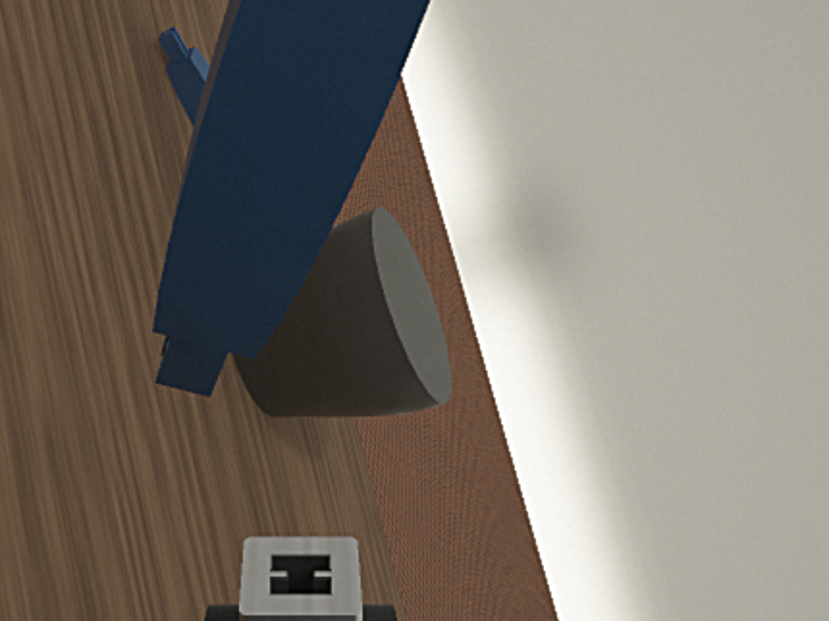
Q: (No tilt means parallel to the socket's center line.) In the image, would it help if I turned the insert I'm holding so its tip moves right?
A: Yes
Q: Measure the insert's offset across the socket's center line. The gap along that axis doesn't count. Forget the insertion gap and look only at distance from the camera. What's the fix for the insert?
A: Move it toward the camera.
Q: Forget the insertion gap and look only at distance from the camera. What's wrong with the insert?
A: Too far from the camera.
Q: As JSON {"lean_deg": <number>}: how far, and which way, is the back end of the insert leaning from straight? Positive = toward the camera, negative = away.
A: {"lean_deg": 18.4}
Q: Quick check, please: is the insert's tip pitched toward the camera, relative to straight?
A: No
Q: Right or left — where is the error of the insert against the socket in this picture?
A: Left
